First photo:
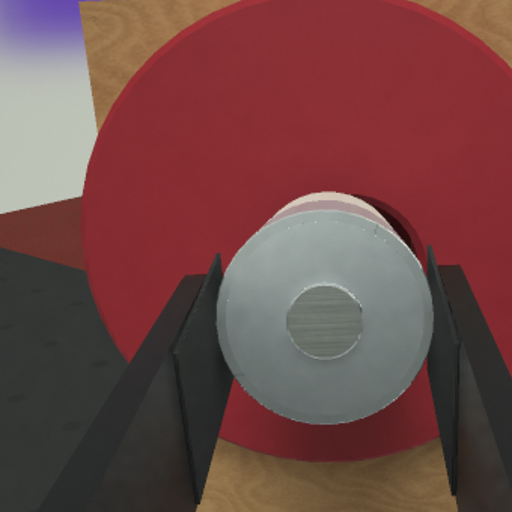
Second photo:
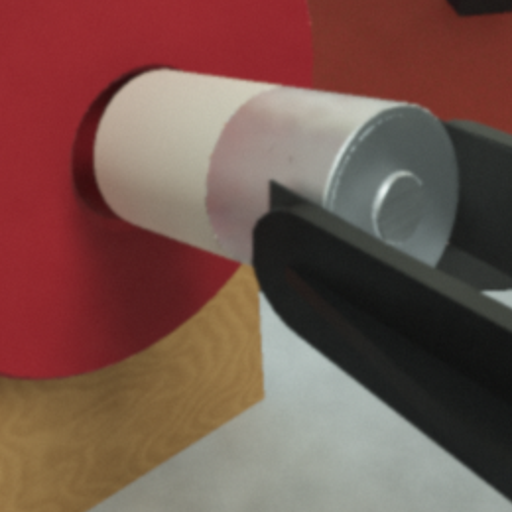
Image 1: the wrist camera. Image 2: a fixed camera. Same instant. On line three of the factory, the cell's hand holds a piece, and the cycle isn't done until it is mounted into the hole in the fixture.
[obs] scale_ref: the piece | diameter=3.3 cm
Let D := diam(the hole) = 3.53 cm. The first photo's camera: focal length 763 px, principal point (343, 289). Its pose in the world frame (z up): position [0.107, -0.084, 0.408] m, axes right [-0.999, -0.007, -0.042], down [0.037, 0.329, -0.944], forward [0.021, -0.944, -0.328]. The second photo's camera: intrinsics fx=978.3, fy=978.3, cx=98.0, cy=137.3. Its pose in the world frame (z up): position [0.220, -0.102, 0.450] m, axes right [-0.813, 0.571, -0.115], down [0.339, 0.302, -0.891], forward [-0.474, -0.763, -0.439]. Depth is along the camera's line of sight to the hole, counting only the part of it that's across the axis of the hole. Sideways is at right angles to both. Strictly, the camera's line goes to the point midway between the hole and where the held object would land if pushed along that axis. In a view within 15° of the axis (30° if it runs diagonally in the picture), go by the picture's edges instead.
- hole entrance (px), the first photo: (347, 272)
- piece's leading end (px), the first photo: (328, 264)
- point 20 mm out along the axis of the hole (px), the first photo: (346, 300)
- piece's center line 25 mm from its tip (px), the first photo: (327, 281)
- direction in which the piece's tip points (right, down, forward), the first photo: [-0.01, -0.17, 0.99]
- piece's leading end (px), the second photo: (158, 148)
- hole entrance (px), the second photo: (142, 149)
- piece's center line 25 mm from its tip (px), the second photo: (240, 168)
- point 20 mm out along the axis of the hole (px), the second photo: (201, 179)
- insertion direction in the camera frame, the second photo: [-0.57, -0.30, 0.76]
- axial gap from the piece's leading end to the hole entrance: 12 mm
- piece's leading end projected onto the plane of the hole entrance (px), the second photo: (125, 132)
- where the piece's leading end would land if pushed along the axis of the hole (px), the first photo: (329, 250)
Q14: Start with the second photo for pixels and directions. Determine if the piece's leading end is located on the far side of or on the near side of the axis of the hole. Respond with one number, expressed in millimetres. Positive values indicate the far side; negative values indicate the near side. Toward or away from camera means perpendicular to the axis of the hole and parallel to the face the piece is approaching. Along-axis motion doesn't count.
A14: -7
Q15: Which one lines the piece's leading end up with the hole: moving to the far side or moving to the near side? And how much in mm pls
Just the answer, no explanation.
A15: 7 mm to the far side
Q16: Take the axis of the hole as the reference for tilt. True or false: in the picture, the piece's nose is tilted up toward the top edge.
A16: False
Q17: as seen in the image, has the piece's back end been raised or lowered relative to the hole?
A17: it's been raised.
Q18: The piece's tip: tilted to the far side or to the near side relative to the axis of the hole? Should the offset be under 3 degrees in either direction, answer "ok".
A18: far side
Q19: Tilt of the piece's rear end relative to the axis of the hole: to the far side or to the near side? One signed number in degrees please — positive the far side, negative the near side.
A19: -5.2
